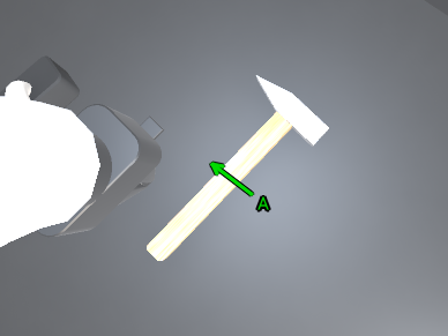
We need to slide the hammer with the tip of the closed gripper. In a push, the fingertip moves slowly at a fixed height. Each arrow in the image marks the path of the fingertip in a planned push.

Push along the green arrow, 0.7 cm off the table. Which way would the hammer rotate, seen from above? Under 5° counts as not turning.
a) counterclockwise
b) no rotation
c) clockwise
c
